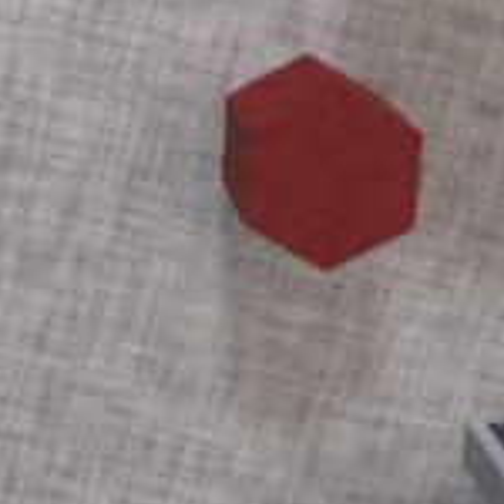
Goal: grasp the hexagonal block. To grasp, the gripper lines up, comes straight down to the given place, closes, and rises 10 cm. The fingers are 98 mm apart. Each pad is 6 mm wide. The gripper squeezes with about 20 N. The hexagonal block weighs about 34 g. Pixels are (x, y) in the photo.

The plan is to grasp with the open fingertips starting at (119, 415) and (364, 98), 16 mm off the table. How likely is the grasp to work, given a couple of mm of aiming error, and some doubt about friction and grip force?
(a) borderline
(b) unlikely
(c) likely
a
